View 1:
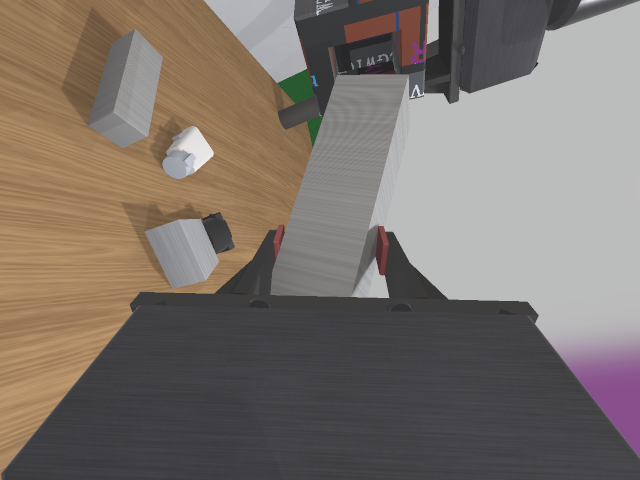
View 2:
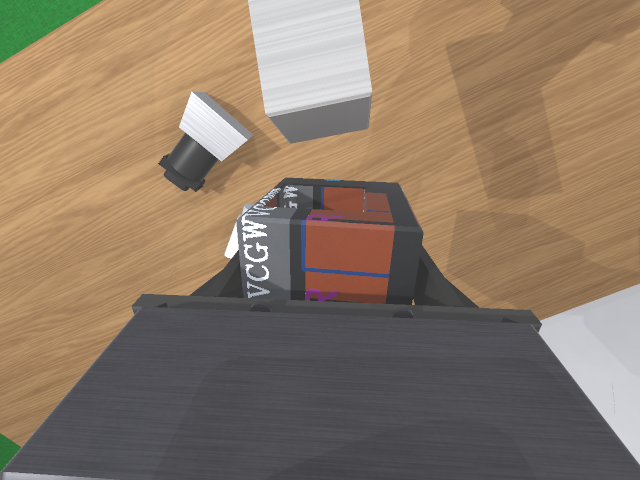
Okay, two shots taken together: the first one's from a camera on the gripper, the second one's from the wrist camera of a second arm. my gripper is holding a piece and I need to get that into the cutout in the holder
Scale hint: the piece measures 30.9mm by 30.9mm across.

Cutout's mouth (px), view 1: (367, 73)
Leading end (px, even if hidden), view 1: (376, 100)
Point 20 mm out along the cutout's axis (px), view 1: (371, 96)
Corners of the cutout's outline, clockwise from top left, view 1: (329, 48), (400, 30), (401, 95), (341, 108)
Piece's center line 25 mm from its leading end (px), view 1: (363, 145)
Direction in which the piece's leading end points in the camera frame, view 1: [0.28, -0.93, 0.25]
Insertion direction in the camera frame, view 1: [0.00, -0.84, 0.53]
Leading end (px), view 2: (324, 123)
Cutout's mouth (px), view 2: (319, 195)
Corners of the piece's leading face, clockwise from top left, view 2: (269, 117), (369, 96), (367, 129), (291, 143)
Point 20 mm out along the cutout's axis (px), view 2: (321, 138)
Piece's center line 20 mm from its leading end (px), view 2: (315, 63)
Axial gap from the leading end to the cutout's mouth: 25.0 mm
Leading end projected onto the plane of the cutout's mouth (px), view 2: (322, 196)
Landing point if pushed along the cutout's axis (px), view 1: (371, 70)
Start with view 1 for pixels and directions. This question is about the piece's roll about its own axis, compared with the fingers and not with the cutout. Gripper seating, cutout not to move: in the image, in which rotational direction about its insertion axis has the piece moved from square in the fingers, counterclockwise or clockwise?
Counterclockwise
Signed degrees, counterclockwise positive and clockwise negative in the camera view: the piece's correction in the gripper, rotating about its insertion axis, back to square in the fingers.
-15°
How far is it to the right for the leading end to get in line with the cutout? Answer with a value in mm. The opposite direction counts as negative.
-2.0
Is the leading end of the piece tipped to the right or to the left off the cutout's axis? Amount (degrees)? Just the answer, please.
21° right
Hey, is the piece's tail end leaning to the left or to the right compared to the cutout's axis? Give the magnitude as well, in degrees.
21° left
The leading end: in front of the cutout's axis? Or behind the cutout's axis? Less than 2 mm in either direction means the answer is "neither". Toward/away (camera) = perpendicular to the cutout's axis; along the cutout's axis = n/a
neither
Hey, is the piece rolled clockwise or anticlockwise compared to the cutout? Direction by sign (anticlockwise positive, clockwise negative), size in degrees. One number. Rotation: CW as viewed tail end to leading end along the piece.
+2
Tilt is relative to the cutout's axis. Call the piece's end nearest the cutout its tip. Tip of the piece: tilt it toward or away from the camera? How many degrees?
Away, 12°
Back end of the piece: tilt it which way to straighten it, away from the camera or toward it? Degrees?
Toward the camera, 12°
